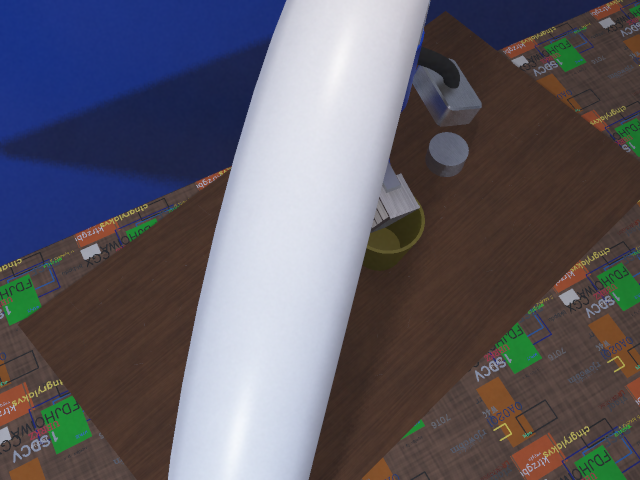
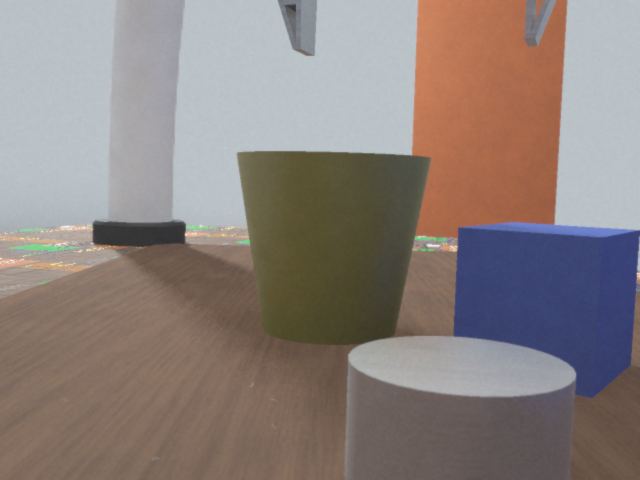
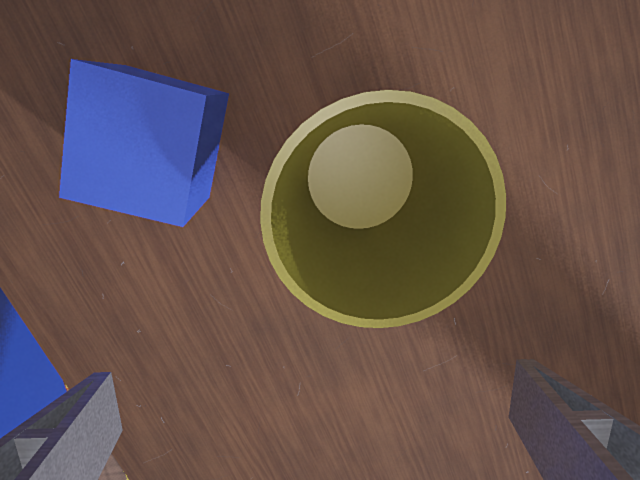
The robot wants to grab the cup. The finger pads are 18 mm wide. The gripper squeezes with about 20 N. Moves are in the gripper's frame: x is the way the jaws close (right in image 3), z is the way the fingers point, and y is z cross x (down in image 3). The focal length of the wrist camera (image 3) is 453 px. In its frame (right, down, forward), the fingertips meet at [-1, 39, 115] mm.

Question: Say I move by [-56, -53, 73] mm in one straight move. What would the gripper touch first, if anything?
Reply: The cup
